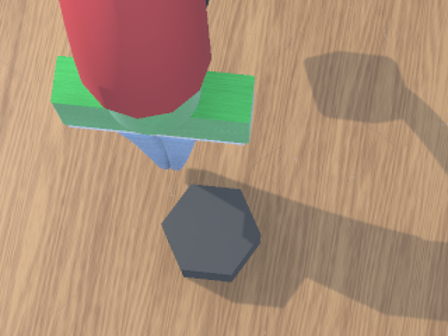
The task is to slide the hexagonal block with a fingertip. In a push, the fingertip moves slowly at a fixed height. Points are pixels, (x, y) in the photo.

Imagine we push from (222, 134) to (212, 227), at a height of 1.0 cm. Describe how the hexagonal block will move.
It slides along with almost no turn.
